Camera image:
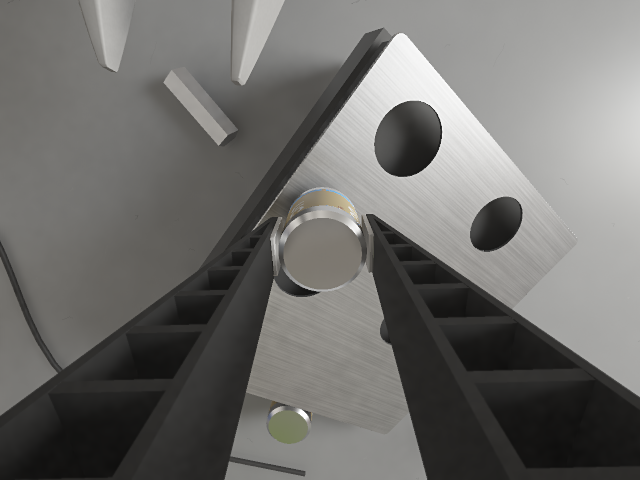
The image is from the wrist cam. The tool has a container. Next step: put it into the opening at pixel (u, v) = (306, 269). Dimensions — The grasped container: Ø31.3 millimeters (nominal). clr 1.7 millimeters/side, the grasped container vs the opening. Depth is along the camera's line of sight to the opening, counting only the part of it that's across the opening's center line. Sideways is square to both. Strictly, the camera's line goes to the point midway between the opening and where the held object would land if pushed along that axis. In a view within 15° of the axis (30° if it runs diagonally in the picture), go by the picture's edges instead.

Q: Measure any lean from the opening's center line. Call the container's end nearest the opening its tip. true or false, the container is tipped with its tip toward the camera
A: false

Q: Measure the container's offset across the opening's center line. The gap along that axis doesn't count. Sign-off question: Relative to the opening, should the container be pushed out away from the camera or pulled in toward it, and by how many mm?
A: Out away from the camera, 25 mm

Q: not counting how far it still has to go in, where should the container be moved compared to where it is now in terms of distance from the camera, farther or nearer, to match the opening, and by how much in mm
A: farther, 25 mm

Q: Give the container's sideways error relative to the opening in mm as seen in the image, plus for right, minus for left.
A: +18 mm

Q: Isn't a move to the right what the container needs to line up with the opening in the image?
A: No

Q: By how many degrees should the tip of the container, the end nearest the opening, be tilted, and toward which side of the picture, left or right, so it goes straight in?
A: 11° to the left

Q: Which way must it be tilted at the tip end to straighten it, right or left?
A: left

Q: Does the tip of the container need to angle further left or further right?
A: Further left
